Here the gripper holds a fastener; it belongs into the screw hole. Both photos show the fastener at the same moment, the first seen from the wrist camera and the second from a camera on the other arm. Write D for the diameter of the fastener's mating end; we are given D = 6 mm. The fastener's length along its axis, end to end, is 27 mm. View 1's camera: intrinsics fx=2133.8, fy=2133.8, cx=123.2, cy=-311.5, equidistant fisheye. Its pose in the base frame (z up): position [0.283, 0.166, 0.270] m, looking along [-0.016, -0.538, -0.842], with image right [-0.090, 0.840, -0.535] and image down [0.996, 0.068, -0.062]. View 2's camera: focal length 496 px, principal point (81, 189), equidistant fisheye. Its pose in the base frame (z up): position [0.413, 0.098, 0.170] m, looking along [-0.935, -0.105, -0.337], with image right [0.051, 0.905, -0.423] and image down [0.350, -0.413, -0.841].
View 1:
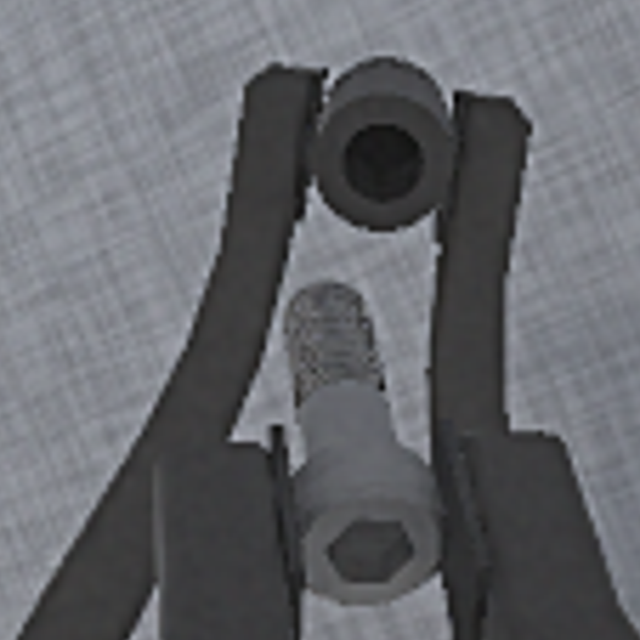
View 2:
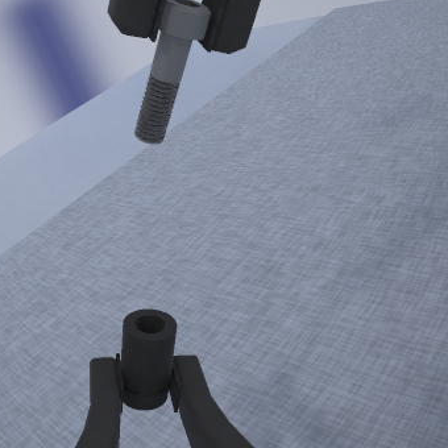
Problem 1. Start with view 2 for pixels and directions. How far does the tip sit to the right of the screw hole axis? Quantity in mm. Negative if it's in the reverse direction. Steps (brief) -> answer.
Tip at (148, 137), screw hole at (150, 324)
Gap along the axis ≈ 45.0 mm
Pushed straight in, it lands at (137, 330)
Its miss has a component of 11.9 px left
Scale that way ≈ 4.33 px/mm
Offset = 11.9 / 4.33 = 2.7 mm
=> -2.7

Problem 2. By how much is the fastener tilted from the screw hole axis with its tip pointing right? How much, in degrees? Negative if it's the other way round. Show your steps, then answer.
Tip at (148, 137)
20 mm back along its center line: (175, 39)
If it were straight, that would be at (151, 31)
The difference has a component of 24.0 px right
At about 5.6 px/mm, that's 24.0 / 5.6 = 4.3 mm
Its tail end leans asin(4.3 / 20) = 12° that way, so its tip points left
=> -12

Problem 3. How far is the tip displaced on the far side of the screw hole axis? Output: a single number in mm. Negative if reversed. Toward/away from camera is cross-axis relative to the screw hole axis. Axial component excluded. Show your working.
Tip at (148, 137), screw hole at (150, 324)
Gap along the axis ≈ 45.0 mm
Pushed straight in, it lands at (137, 330)
Its miss has a component of 7.1 px to the near side
Scale that way ≈ 2.53 px/mm
Offset = 7.1 / 2.53 = 2.8 mm
=> -2.8

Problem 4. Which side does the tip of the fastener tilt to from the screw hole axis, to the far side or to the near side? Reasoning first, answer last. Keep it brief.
If it were straight, the fastener would be seen about 76° from end-on
It's seen about 63° from end-on
Its tail end leans 76 - 63 = 13° to the near side, so its tip points to the far side
=> Far side
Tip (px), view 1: (325, 314)
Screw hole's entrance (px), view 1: (382, 163)
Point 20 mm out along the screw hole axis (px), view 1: (380, 211)
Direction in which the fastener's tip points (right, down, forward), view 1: [-0.02, -0.25, 0.97]
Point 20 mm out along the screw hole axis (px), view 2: (156, 248)
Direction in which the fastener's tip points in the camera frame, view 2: [-0.18, 0.80, 0.57]
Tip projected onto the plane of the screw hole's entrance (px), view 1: (343, 183)

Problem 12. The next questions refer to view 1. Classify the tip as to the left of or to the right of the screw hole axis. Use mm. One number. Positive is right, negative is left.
-3.4

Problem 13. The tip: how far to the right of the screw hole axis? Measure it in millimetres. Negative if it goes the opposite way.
-3.4

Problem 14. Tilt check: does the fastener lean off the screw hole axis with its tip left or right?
Left
